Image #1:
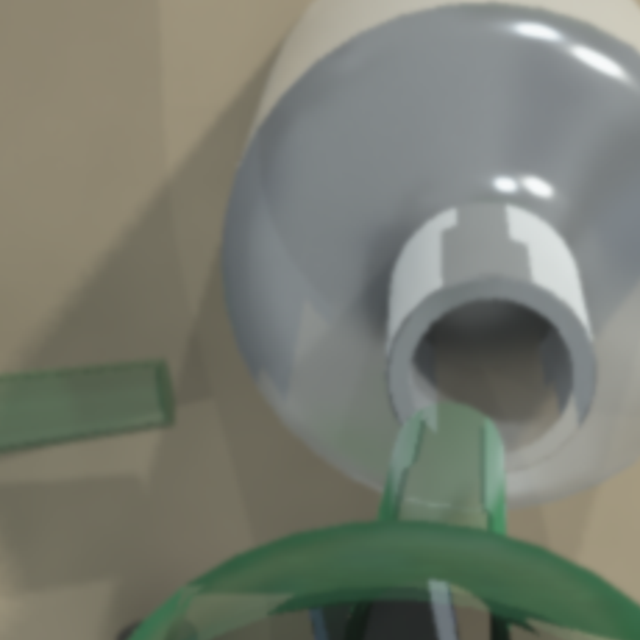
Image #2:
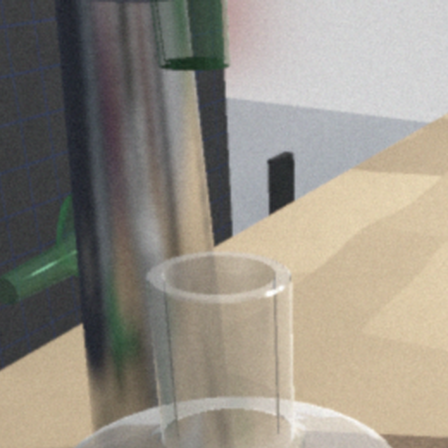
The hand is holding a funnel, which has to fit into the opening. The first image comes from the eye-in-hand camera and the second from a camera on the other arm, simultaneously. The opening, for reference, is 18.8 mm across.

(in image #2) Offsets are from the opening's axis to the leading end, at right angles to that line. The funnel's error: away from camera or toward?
Away from the camera.
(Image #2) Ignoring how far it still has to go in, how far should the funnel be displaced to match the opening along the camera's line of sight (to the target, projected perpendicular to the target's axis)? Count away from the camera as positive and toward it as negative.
-5.8 mm
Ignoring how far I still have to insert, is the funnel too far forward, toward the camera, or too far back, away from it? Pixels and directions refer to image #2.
It's too far back.
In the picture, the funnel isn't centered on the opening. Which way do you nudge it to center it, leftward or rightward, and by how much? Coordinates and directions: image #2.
Rightward, 1.8 mm
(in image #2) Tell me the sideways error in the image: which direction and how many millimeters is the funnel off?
Left, 1.8 mm
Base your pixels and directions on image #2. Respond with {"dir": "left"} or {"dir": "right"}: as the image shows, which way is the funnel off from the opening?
{"dir": "left"}
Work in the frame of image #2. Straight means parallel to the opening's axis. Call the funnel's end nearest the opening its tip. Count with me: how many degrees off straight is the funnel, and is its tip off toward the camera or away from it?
2 degrees, toward the camera.
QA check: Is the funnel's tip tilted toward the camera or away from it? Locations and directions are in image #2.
The tip is tilted 2° toward the camera.
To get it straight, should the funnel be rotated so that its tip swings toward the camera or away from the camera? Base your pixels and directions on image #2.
Away from the camera
